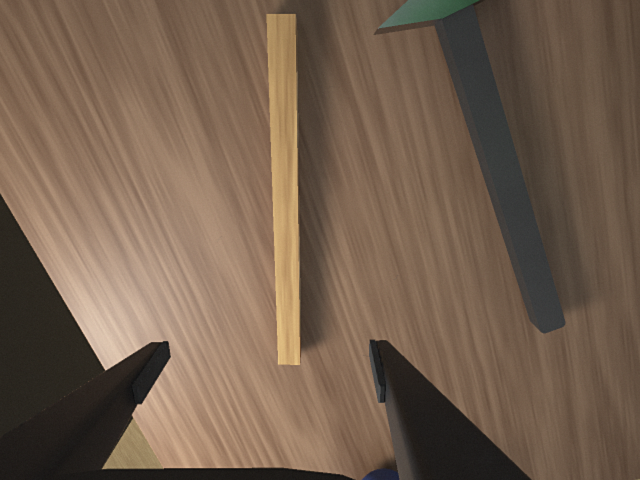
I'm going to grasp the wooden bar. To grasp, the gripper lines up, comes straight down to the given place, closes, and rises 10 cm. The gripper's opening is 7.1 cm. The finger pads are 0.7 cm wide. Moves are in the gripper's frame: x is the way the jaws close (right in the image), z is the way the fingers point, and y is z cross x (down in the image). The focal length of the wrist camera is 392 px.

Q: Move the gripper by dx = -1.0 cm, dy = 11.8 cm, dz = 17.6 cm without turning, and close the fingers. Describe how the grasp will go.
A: It's held firmly, and lifts cleanly.

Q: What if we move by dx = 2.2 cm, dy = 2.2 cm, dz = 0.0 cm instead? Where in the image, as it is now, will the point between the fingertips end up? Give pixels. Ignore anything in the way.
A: [330, 397]

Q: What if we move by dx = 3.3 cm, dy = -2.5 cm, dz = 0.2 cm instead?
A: [361, 280]
